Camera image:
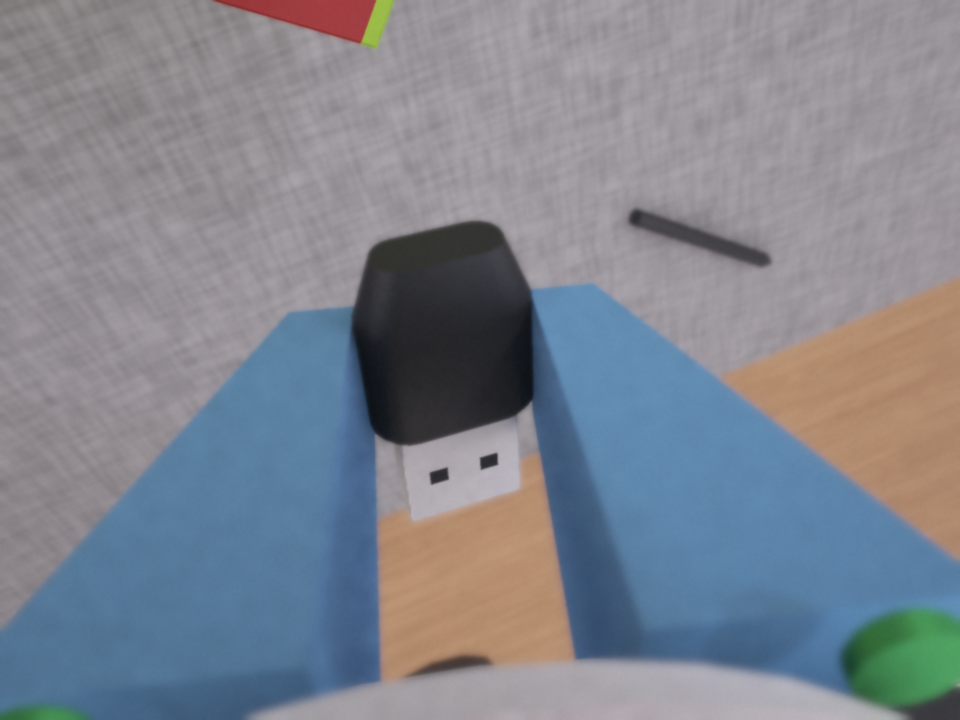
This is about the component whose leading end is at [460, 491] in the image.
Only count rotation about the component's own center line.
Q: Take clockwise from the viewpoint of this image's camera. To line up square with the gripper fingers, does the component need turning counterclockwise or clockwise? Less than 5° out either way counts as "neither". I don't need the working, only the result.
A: Clockwise
